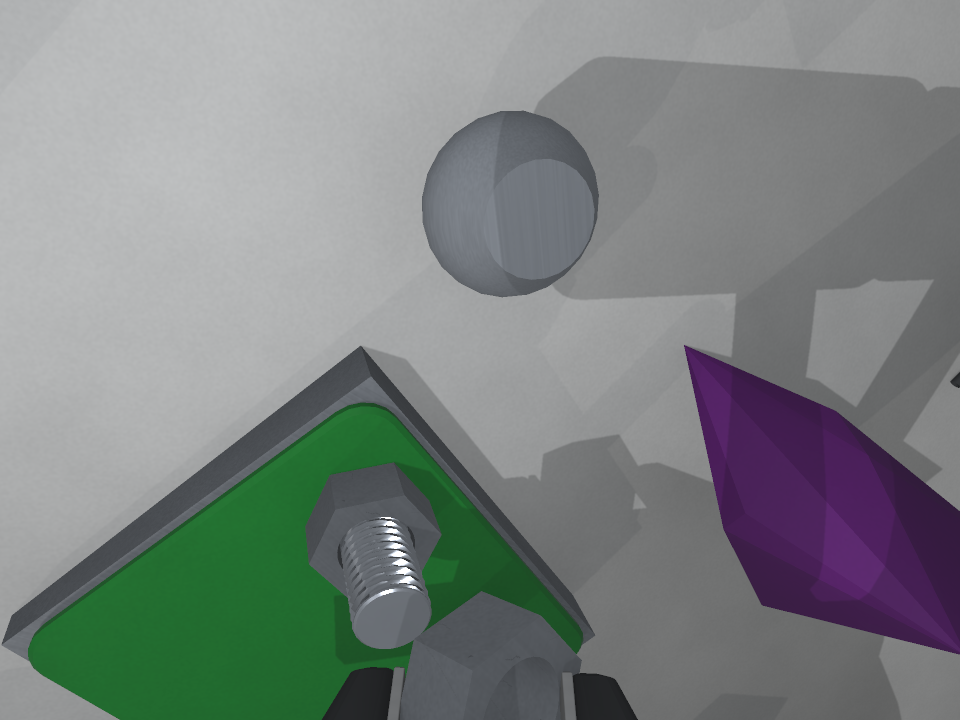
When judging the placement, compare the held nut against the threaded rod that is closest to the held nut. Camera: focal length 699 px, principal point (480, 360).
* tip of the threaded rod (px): (393, 620)
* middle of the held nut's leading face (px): (461, 681)
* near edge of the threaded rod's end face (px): (385, 592)
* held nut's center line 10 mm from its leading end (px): (520, 714)
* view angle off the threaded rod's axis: 46°
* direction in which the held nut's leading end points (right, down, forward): [-0.69, -0.05, 0.72]
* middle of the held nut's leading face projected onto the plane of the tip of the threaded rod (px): (431, 585)
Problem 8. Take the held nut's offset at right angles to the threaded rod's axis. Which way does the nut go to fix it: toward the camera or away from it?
Away from the camera, 4.2 mm.
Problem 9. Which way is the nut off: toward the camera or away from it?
Toward the camera, 4.2 mm.
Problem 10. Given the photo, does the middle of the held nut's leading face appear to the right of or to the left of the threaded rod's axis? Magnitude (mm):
6.6 mm right
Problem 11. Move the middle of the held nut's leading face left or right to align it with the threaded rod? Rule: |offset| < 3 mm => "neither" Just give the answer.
left
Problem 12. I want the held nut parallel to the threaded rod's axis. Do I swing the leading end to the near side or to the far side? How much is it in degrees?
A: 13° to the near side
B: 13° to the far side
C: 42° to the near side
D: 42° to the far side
A
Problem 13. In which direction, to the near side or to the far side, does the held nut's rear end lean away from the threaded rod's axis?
near side
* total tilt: 33°
